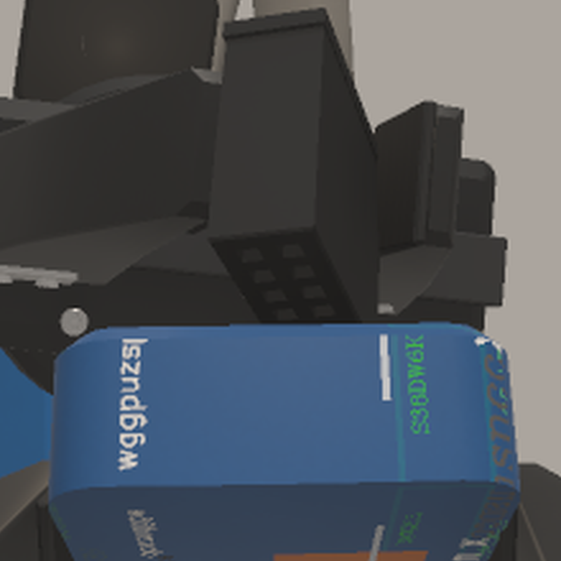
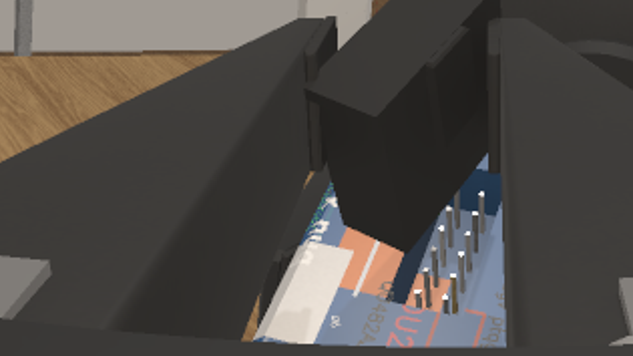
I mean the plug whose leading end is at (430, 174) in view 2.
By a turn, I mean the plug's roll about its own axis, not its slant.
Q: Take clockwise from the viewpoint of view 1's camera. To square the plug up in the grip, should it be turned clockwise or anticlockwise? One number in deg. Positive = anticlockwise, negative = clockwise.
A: -31
